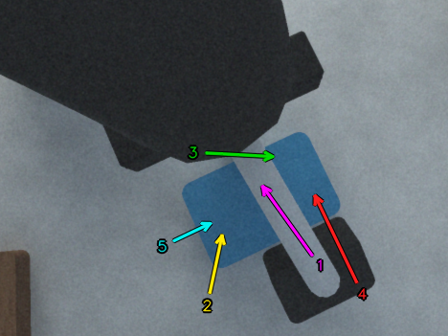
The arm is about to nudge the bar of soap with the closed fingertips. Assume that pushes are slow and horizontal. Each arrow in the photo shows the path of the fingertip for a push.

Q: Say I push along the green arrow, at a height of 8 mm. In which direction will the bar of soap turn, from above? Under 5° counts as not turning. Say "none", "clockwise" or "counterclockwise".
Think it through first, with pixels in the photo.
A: The push goes from (206, 153) to (272, 156).
In the photo, it goes mostly right.
The center of mass is at (261, 199).
The push's line passes above the center of mass.
Pushing right, above the center of mass, turns it clockwise.
Answer: clockwise
